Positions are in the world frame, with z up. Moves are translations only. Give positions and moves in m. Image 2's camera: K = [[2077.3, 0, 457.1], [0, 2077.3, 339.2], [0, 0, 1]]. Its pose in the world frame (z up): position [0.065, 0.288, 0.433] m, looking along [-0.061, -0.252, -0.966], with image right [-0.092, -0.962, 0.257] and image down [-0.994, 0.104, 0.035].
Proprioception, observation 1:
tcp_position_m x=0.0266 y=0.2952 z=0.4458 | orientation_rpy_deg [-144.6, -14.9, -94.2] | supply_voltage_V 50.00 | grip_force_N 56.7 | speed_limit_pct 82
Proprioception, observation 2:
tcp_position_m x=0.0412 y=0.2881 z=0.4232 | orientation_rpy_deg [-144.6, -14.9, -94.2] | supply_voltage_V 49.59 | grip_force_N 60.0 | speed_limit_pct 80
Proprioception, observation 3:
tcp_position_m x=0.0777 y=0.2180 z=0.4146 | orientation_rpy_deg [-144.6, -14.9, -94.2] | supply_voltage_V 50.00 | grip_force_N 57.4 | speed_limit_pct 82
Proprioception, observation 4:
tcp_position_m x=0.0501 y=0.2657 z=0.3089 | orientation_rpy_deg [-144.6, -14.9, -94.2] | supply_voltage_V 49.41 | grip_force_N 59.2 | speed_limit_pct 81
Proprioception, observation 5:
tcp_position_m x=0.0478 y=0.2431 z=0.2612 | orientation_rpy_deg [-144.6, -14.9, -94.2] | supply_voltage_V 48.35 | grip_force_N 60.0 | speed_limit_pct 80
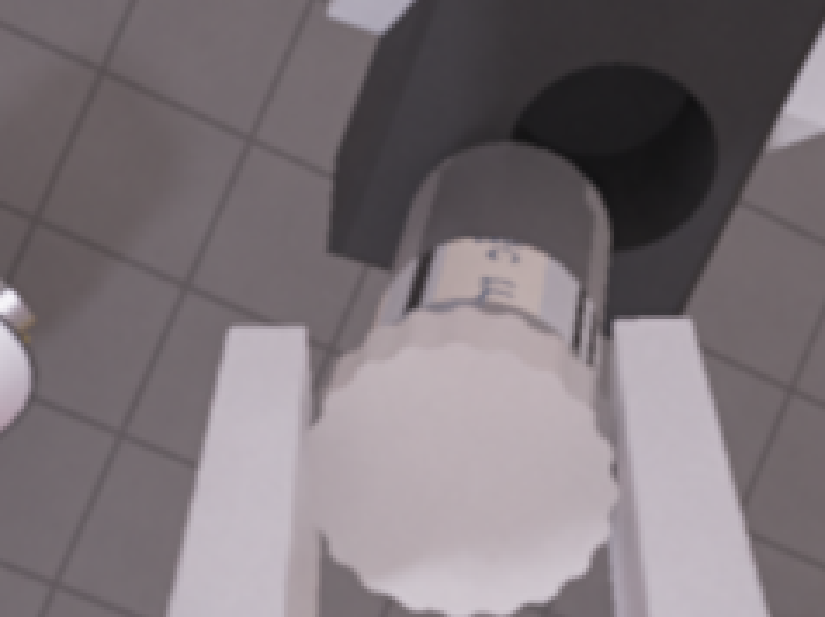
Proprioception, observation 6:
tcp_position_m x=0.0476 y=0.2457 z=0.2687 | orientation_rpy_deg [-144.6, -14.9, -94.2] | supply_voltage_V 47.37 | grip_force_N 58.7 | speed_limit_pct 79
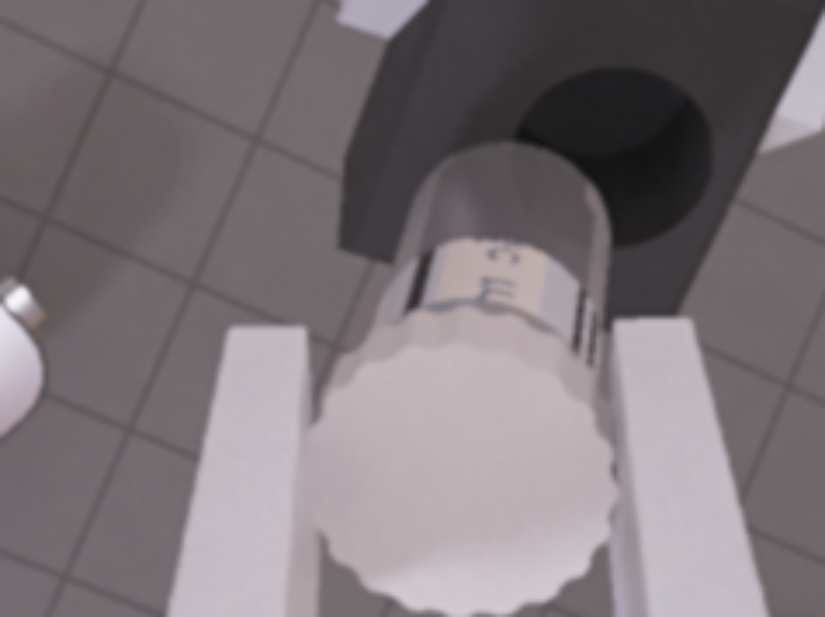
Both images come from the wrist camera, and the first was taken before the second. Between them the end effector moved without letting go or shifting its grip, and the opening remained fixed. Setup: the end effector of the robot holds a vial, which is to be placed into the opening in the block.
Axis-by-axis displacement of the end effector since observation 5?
x=-0.0002 y=0.0026 z=0.0075
